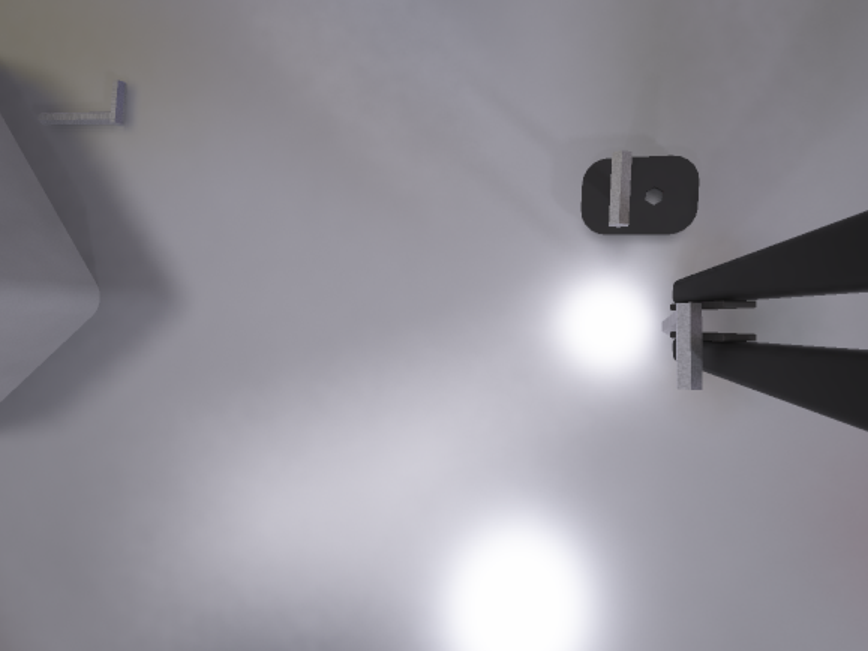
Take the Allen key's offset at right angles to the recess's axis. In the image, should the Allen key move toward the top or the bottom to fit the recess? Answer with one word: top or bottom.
top
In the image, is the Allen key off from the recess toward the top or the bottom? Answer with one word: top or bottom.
bottom
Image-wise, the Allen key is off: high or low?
Low
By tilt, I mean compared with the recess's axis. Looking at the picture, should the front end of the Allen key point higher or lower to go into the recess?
higher
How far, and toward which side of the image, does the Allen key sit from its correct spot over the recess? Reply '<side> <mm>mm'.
right 3.2mm
